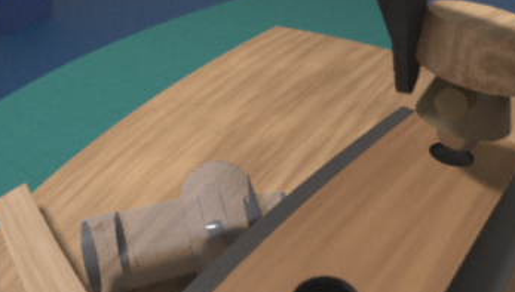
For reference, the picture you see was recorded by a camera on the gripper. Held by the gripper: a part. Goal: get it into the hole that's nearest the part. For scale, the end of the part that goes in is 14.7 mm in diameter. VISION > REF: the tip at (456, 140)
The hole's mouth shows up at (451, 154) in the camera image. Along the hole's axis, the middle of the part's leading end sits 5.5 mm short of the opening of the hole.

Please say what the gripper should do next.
It's lined up and straight, so guide it straight in.
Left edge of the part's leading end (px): (437, 135)
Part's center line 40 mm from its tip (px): (491, 29)
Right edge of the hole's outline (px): (474, 160)
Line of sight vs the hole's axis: 60.5 degrees
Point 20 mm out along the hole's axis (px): (467, 102)
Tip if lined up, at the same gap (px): (455, 140)
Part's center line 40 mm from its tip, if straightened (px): (491, 29)
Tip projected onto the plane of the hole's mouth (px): (452, 154)
